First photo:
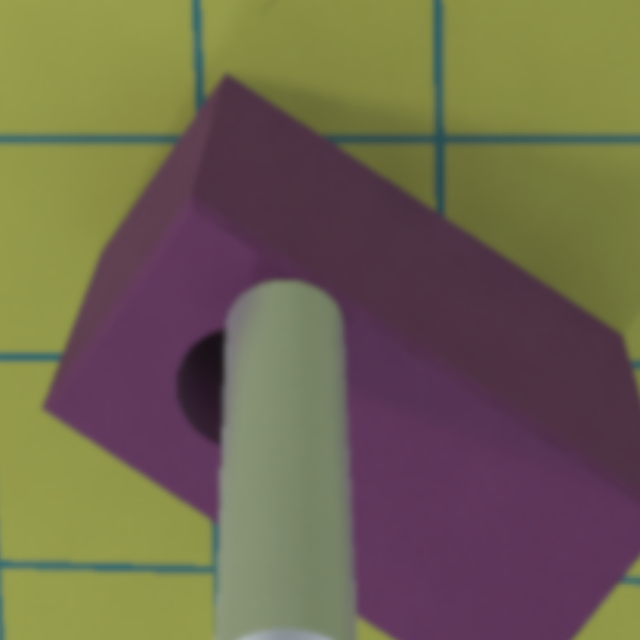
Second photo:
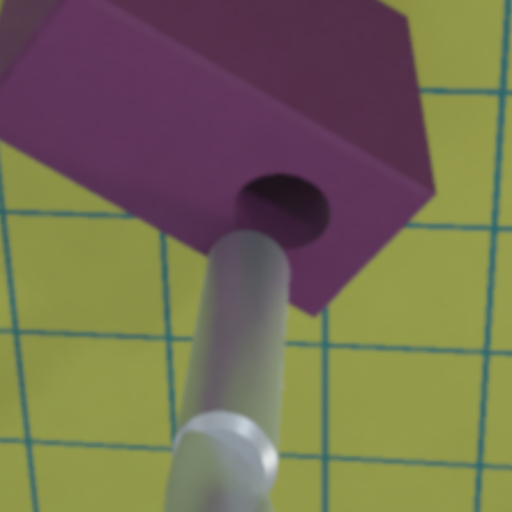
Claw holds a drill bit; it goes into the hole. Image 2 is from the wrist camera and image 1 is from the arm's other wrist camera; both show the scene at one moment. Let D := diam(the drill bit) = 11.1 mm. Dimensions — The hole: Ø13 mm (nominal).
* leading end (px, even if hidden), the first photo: (285, 318)
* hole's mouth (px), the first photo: (241, 388)
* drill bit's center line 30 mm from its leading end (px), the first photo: (286, 574)
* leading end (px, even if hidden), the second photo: (248, 265)
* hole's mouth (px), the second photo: (281, 212)
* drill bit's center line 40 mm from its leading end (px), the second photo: (223, 463)
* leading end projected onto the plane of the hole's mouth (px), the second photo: (248, 257)
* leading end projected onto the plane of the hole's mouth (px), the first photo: (285, 311)

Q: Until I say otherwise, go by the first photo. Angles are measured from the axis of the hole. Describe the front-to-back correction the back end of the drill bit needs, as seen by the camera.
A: Leaning toward the camera

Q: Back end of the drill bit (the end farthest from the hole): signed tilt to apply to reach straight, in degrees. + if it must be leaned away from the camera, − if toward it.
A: -16°

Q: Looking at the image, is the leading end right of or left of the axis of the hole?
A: right

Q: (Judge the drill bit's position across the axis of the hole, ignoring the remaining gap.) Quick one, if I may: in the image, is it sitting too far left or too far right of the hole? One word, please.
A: right

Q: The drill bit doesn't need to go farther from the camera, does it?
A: Yes, it does.

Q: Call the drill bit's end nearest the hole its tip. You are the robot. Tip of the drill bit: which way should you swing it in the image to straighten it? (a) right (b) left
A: a

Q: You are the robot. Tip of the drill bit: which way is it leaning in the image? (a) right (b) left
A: b
